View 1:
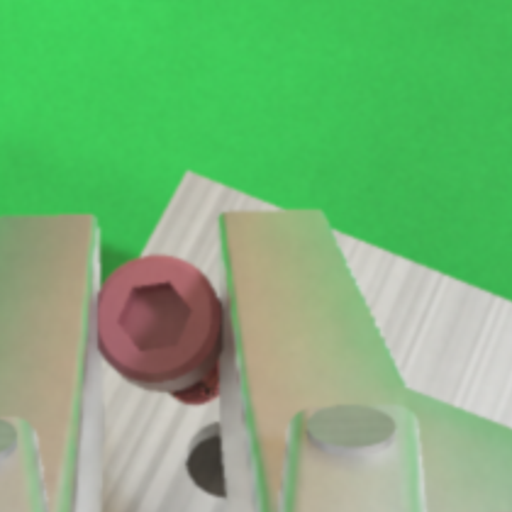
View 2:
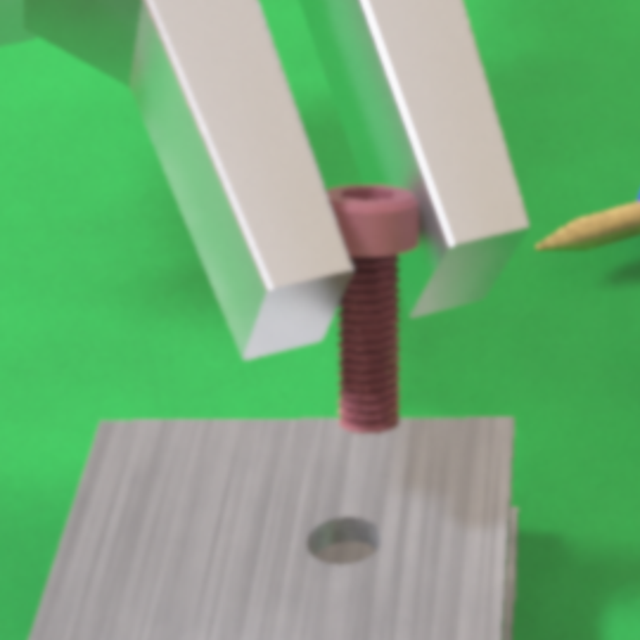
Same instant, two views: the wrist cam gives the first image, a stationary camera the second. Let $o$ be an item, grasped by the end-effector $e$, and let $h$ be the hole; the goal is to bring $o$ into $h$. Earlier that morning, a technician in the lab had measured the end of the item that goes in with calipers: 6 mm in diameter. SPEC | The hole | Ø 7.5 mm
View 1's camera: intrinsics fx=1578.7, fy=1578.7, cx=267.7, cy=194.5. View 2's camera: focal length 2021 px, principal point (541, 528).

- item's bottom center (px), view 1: (196, 371)
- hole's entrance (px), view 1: (226, 459)
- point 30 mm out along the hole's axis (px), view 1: (244, 309)
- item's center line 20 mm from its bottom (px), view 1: (159, 322)
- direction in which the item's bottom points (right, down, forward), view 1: [0.09, 0.28, 0.95]
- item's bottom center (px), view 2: (369, 424)
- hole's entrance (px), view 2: (344, 540)
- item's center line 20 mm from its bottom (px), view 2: (367, 217)
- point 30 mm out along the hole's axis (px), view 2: (315, 285)
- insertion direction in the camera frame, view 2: [0.03, 0.77, 0.63]
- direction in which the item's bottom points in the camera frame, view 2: [-0.03, 0.93, 0.38]
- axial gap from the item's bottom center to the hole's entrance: 1.47 cm
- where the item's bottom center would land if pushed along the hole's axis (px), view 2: (381, 543)
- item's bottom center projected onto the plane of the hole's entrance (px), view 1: (191, 439)
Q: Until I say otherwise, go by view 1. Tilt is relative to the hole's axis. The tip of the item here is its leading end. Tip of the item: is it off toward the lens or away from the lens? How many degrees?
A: Away from the lens, 15°
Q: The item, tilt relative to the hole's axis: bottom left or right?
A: right
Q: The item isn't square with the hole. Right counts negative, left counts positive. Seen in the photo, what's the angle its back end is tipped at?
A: 8°
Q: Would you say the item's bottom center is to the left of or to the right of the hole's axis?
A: left
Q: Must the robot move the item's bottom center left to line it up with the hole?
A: no
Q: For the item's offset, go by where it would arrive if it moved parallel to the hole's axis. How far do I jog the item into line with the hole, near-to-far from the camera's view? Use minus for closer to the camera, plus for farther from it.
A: -1.6 mm
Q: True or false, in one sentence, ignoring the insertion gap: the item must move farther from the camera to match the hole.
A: False, it must not move farther from the camera.
